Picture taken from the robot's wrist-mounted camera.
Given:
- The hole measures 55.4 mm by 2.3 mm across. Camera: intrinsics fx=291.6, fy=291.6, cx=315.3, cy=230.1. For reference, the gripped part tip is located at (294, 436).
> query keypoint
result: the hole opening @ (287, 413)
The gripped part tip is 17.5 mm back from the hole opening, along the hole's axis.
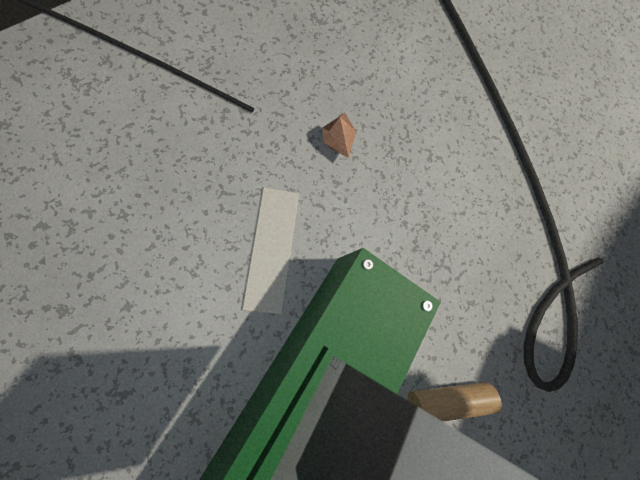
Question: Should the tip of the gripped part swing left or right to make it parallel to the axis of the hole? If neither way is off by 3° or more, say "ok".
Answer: ok
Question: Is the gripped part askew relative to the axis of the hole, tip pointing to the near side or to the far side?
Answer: Far side
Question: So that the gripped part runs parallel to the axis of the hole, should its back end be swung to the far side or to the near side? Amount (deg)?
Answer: Far side, 4°
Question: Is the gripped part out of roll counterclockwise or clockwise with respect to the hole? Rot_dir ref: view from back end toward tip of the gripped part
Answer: Counterclockwise
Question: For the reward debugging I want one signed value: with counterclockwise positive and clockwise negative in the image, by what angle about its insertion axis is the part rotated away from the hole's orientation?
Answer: 2°
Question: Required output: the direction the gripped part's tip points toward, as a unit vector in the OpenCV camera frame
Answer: [-0.17, 0.27, 0.95]
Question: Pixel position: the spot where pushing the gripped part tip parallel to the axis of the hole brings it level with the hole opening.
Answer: (288, 414)
